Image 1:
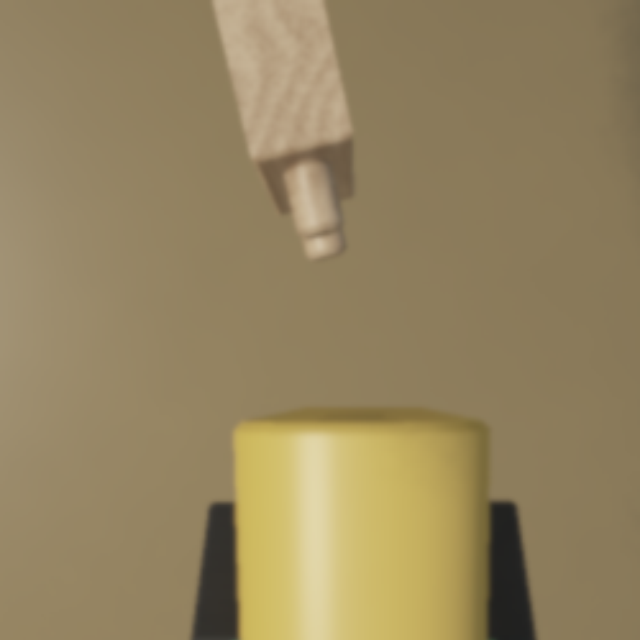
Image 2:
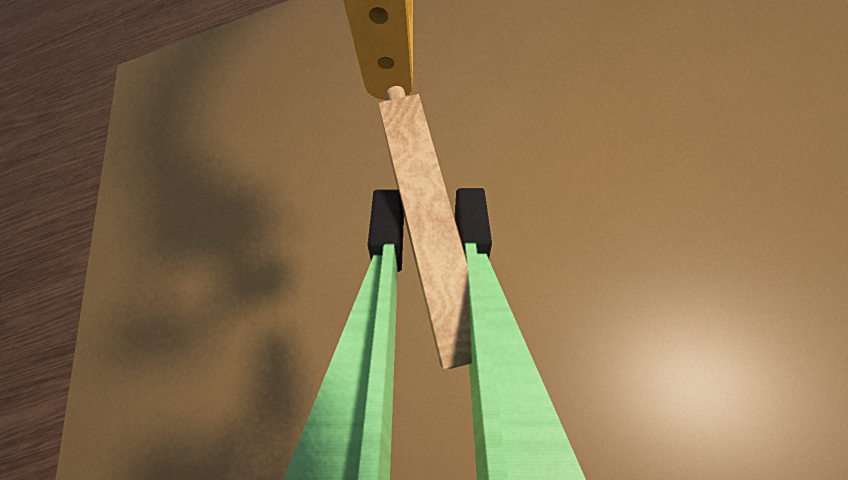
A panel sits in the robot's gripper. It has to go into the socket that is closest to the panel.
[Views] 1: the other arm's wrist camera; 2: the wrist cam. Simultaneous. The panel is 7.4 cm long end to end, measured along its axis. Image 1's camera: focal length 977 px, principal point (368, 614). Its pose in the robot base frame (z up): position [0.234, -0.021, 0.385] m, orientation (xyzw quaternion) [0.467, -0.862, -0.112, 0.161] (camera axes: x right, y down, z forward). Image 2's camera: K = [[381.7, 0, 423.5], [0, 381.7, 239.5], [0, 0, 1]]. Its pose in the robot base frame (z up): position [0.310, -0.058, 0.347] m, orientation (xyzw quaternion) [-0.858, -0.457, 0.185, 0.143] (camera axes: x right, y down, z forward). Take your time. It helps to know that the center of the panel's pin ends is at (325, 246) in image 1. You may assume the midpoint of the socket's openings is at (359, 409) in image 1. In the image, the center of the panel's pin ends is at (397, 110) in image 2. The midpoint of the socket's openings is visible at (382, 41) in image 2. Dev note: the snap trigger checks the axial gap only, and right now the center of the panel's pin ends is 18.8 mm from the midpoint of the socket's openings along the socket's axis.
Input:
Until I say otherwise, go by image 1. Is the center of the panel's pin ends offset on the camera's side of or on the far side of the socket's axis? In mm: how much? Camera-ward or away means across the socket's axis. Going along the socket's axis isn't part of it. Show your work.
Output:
Image 1: tip at (325, 246), socket at (359, 409)
Image 2: tip at (397, 110), socket at (382, 41)
Let g be the gap along the axis, d the offset away from image 1's camera, and s the offset to the right in image 1
s ≈ -3.8 mm
In image 1 it looks 18.9 mm out along the axis: 1.0 g + 0.01 d = 18.9
In image 2 it looks 18.1 mm out along the axis: 0.71 g + 0.69 d + 0.11 s = 18.1
Solving: g = 18.8 mm, d = 7.5 mm
Answer: Far side, 7.5 mm

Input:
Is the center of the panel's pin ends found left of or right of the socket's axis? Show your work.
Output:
Tip at (325, 246), socket at (359, 409)
Gap along the axis ≈ 18.8 mm
Pushed straight in, it lands at (327, 408)
Its miss has a component of 32.0 px left
Scale that way ≈ 8.43 px/mm
Offset = 32.0 / 8.43 = 3.8 mm
Answer: Left

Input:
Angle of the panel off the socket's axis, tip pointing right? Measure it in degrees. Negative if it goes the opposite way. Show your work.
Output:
Tip at (325, 246)
20 mm back along its center line: (283, 65)
If it were straight, that would be at (323, 59)
The difference has a component of 39.8 px left
At about 8.81 px/mm, that's 39.8 / 8.81 = 4.5 mm
Its back end leans asin(4.5 / 20) = 13° that way, so its tip points right
Answer: 13
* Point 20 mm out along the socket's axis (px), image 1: (358, 224)
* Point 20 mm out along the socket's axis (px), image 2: (381, 98)
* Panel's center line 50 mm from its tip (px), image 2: (438, 269)
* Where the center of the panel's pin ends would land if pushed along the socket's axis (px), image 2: (397, 59)
